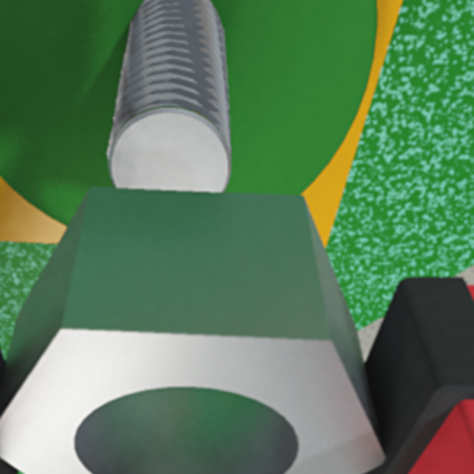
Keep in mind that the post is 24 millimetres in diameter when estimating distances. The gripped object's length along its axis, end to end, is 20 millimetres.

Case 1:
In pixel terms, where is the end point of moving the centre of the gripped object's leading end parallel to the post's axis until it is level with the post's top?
(190,141)
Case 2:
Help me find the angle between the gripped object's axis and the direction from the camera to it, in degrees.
46°
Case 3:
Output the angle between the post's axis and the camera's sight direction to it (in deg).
32°
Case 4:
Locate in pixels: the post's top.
(169,170)
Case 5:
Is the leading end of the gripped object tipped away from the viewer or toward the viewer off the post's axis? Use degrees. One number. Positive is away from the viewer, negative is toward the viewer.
0
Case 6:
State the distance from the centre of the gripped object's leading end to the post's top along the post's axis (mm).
43.6 mm
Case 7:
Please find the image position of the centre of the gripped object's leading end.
(187,318)
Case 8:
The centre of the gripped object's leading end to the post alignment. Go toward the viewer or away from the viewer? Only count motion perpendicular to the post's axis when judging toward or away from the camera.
away
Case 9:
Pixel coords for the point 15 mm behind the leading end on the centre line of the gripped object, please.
(185,412)
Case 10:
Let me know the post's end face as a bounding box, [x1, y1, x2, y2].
[111, 113, 227, 219]
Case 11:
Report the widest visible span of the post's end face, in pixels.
116 px
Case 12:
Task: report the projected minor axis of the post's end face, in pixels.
105 px
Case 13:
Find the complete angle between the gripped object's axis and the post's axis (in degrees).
0°
